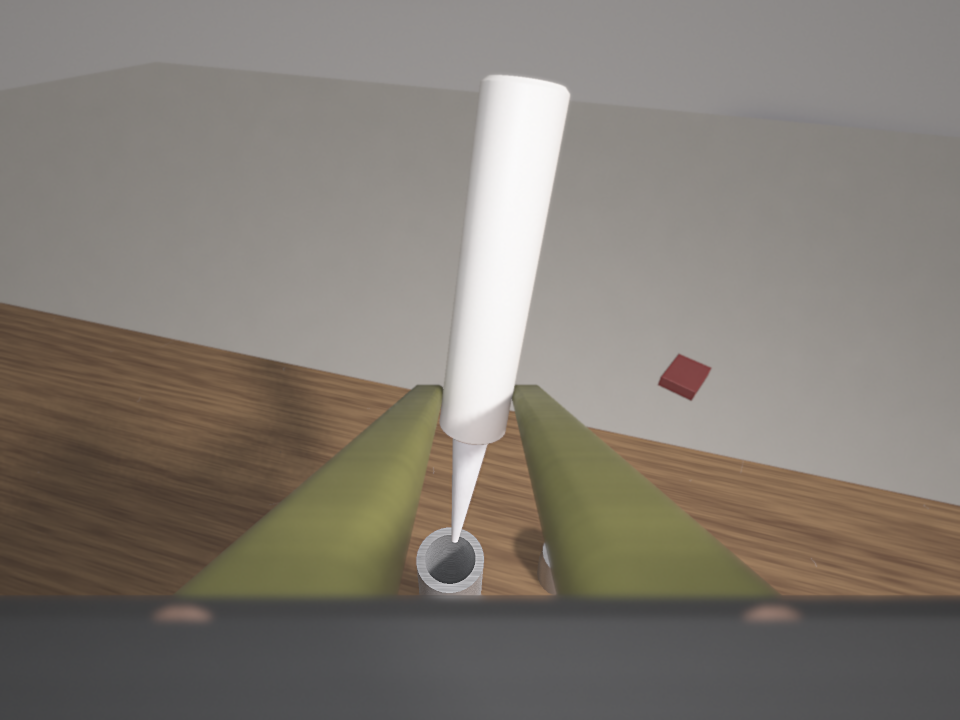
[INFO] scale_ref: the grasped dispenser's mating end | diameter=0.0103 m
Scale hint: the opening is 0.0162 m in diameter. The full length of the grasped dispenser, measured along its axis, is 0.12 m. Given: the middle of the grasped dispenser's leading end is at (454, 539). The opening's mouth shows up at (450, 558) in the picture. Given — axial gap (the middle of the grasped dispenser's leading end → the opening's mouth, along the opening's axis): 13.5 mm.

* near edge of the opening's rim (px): (450, 583)
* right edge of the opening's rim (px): (475, 557)
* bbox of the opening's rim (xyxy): [424, 534, 475, 583]
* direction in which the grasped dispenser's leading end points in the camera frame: [-0.13, 0.90, 0.42]
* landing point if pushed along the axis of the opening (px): (454, 562)
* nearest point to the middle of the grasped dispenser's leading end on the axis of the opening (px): (450, 536)
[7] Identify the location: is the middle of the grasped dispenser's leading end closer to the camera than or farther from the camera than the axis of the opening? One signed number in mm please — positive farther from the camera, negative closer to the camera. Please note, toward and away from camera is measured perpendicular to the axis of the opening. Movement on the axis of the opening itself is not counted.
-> -1.2
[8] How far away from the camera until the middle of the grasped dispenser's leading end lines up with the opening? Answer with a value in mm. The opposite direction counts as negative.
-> 1.2
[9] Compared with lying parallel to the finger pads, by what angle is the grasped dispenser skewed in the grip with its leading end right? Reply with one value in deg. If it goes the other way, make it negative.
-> -8
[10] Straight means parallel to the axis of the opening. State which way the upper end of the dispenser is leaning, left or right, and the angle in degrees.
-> Right, 6 degrees
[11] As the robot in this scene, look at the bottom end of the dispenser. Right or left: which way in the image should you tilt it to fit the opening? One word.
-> right
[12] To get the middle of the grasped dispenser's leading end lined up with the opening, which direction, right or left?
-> left
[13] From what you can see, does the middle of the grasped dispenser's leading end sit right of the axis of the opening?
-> yes
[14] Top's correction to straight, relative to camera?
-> 14° toward the camera.
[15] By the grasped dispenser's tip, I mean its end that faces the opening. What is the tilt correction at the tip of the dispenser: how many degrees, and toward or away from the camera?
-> 14° away from the camera
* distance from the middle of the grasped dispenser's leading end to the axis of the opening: 1.8 mm
